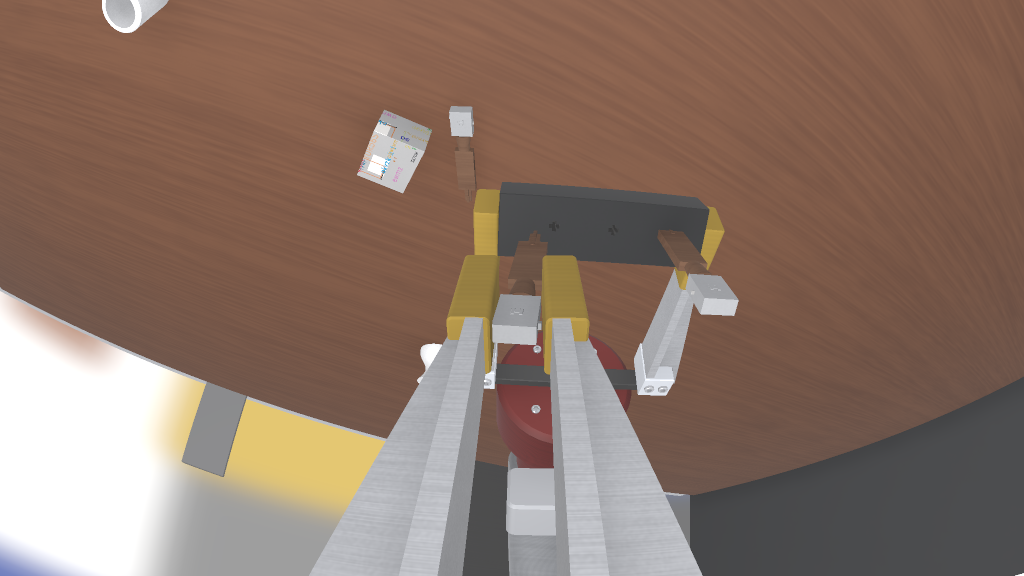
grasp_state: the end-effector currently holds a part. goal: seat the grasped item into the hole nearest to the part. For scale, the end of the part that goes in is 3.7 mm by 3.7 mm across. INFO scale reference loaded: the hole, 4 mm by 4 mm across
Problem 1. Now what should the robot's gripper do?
Swing the part's back end 5° to the right, pivoting on its tip. Twist it 3° clockwise, as seen from its back end. Move the part 7.1 mm to the right and 1.2 mm nearer to the camera. Then guide it straight in.
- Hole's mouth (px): (554, 226)
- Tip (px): (535, 235)
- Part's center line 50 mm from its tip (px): (520, 303)
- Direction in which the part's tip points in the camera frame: [0.12, -0.46, 0.88]
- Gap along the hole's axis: 4.7 mm
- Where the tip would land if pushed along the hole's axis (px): (535, 230)
